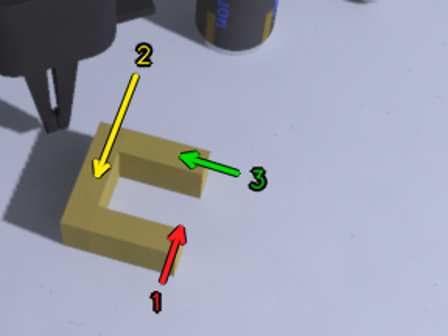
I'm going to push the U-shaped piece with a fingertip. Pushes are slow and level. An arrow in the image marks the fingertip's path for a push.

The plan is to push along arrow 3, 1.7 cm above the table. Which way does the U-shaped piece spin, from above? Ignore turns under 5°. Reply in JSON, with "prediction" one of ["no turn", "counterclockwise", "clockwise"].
{"prediction": "counterclockwise"}
